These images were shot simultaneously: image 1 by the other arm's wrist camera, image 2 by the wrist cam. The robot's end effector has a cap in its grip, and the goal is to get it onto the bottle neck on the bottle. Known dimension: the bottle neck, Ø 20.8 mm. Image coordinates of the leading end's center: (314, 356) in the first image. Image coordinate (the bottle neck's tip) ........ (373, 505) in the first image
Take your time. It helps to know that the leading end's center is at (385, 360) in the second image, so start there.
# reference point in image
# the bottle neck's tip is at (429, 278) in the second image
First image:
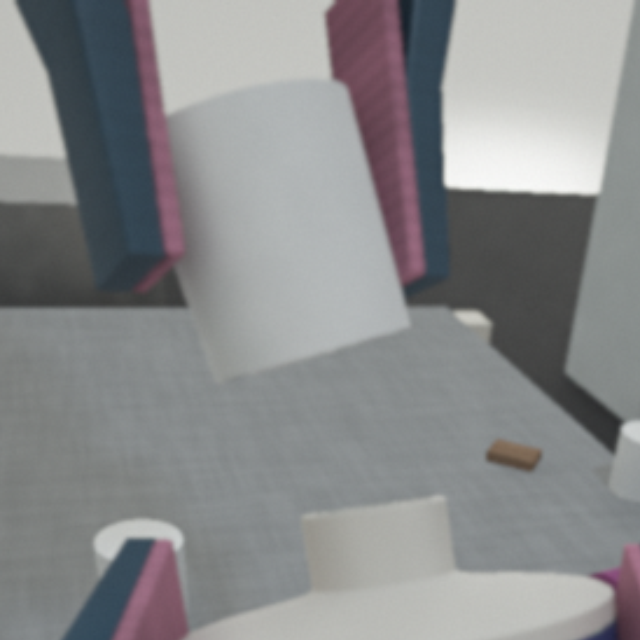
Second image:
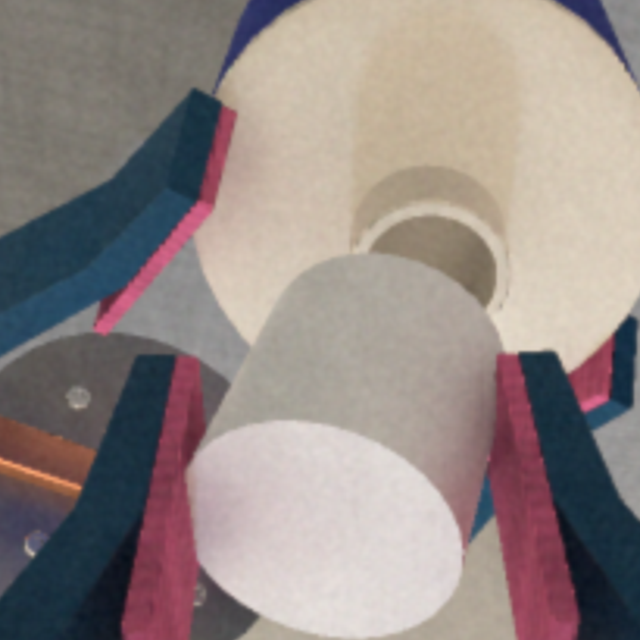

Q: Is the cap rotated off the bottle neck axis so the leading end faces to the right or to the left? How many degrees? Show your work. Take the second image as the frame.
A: Leading end at (385, 360)
20 mm back along its center line: (342, 476)
If it were straight, that would be at (383, 469)
The difference has a component of 41.4 px to the left
At about 10.14 px/mm, that's 41.4 / 10.14 = 4.1 mm
Its rear end leans asin(4.1 / 20) = 12° that way, so its leading end points to the right
Final answer: right, 12°
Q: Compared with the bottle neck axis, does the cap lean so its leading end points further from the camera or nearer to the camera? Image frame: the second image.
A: nearer
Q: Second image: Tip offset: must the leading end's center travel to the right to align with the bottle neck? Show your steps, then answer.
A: Leading end at (385, 360), bottle neck at (429, 278)
Gap along the axis ≈ 20.9 mm
Pushed straight on, it lands at (388, 271)
Its miss has a component of 41.2 px to the left
Scale that way ≈ 7.96 px/mm
Offset = 41.2 / 7.96 = 5.2 mm
Final answer: yes
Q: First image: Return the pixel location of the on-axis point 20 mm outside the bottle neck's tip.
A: (351, 360)
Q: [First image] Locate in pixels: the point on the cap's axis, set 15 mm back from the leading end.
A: (278, 239)
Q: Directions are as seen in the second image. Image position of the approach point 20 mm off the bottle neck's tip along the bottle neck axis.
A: (432, 363)
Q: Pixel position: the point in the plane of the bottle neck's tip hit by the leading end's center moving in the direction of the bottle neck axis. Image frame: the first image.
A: (338, 510)
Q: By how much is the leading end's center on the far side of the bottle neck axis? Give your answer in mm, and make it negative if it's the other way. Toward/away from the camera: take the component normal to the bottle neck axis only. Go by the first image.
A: -1.7
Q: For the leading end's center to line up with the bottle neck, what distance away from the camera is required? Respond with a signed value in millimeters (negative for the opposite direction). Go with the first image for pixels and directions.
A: 1.7
